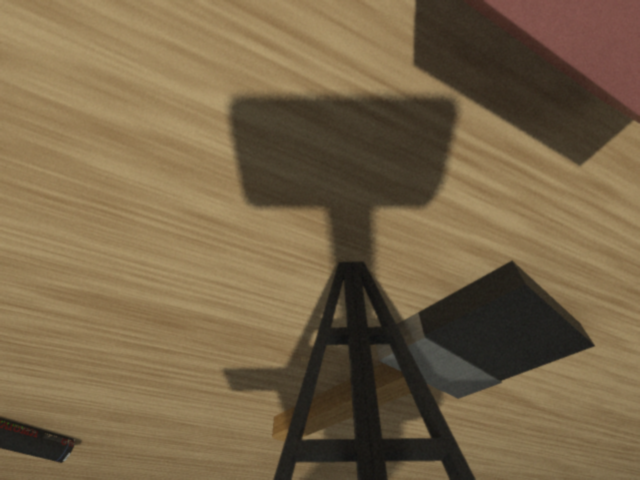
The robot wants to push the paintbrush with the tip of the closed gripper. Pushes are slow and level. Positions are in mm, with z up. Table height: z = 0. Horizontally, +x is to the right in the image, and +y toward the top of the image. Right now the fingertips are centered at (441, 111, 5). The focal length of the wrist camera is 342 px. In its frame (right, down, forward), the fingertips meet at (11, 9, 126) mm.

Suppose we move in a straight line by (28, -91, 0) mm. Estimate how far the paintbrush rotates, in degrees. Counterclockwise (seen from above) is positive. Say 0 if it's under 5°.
24

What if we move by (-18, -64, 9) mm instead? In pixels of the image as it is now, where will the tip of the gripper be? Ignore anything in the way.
(305, 371)

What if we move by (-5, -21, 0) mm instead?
(335, 301)
